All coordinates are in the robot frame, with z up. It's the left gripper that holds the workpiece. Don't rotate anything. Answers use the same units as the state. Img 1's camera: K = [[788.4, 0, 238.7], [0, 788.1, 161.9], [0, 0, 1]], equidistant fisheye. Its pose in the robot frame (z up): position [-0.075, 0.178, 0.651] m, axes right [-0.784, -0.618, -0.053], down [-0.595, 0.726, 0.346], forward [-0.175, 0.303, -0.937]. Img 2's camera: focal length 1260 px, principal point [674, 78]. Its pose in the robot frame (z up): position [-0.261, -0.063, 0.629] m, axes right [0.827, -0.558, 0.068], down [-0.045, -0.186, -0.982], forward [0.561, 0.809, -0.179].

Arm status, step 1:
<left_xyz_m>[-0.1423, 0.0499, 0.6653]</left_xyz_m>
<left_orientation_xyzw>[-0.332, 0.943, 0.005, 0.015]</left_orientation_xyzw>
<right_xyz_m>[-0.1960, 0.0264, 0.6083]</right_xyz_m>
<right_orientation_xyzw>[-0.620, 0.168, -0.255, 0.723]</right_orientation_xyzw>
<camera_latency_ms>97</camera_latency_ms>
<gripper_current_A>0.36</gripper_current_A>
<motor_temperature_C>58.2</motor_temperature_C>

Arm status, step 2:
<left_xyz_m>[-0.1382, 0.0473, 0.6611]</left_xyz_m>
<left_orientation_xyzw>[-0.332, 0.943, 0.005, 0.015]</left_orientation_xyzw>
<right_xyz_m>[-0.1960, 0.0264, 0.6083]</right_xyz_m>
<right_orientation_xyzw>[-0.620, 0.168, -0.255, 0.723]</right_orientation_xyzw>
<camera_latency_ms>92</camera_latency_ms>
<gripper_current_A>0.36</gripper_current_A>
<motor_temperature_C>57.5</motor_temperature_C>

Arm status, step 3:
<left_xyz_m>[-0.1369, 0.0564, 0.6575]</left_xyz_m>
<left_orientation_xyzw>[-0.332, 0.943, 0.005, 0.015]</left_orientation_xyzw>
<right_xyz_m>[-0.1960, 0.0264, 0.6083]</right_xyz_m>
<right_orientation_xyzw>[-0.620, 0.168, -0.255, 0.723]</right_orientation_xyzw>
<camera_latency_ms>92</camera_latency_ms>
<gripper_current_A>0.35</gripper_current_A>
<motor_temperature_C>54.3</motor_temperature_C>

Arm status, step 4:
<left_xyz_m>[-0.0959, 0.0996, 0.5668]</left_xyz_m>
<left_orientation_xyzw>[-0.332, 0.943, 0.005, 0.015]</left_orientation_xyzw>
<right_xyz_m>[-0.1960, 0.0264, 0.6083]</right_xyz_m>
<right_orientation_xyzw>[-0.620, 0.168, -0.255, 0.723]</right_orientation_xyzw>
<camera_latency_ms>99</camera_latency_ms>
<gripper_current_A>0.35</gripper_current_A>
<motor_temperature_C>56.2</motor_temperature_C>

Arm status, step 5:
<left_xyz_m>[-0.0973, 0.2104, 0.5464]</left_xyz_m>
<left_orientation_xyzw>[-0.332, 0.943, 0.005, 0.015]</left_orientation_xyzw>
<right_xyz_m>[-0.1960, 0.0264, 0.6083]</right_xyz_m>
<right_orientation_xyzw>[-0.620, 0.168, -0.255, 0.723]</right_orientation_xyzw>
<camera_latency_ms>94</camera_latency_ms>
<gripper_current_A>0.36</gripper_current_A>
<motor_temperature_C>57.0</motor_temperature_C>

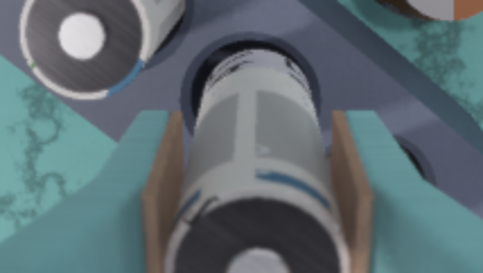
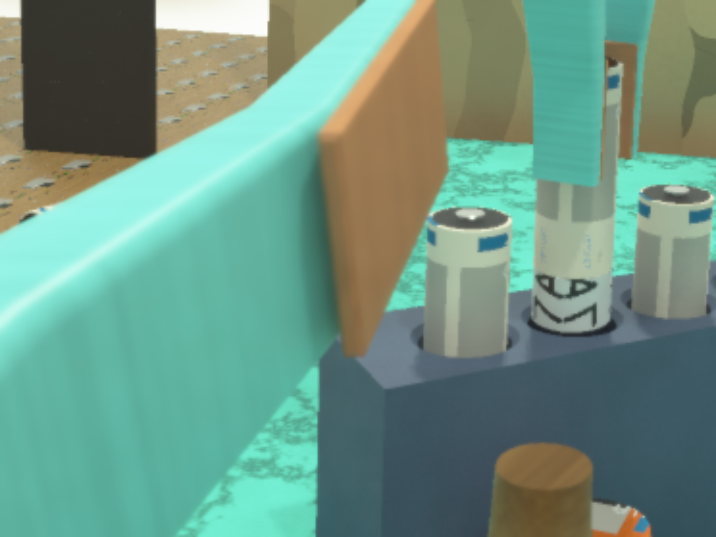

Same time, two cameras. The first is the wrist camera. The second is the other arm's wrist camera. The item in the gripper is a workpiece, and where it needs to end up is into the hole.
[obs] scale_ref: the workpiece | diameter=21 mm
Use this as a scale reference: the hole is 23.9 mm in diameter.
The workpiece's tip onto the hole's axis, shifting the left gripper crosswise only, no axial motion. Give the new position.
[-0.0963, 0.2113, 0.5464]
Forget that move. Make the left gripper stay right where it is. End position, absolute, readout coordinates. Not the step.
[-0.0973, 0.2104, 0.5464]
